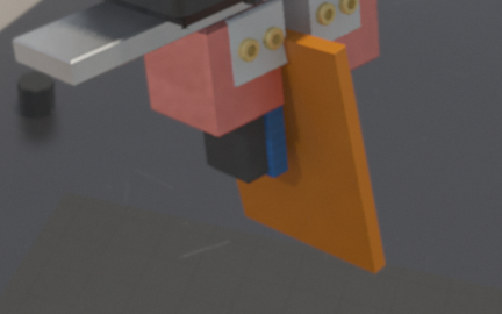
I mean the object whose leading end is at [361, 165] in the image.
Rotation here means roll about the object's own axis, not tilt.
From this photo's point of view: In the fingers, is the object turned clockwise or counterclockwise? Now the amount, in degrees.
counterclockwise, 8 deg
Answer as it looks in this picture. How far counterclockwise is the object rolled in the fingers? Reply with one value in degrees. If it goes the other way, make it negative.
8
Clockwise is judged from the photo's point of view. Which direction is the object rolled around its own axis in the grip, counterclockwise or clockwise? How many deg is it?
counterclockwise, 8 deg
